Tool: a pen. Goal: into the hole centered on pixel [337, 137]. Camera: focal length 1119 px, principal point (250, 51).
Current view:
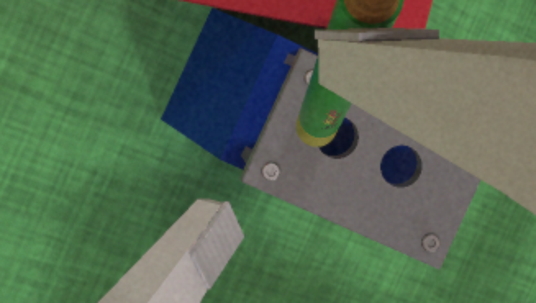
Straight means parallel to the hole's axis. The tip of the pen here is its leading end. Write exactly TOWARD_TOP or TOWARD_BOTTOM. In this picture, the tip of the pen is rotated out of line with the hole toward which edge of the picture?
TOWARD_BOTTOM

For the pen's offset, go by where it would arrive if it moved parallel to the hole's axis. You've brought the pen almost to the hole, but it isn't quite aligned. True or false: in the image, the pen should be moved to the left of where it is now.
False

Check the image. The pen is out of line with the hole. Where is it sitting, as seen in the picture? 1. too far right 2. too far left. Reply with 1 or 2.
2

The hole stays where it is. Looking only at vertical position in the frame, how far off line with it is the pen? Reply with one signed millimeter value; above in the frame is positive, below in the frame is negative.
+3 mm

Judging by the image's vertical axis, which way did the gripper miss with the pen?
Up

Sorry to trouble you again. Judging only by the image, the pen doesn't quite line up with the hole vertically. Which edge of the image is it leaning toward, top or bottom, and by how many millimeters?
Top, 3 mm

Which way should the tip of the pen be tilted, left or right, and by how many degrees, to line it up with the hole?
Left, 4 degrees

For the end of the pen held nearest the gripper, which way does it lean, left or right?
left

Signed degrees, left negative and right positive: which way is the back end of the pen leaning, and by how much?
-4°
